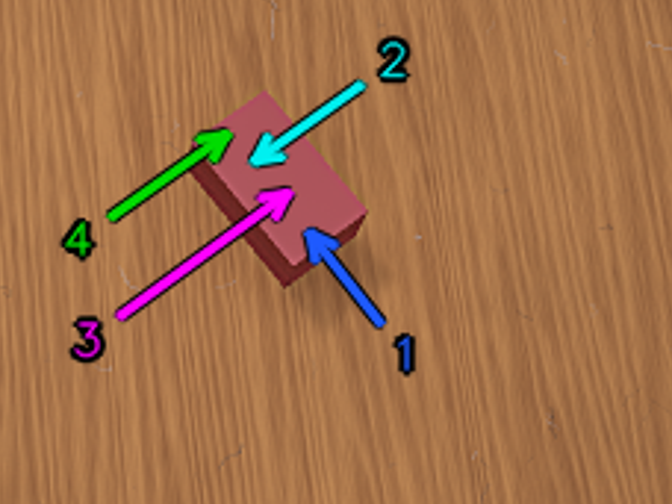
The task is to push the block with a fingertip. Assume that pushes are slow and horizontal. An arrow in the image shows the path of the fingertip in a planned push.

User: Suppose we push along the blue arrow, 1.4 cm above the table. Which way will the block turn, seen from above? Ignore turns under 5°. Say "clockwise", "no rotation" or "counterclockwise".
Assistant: no rotation
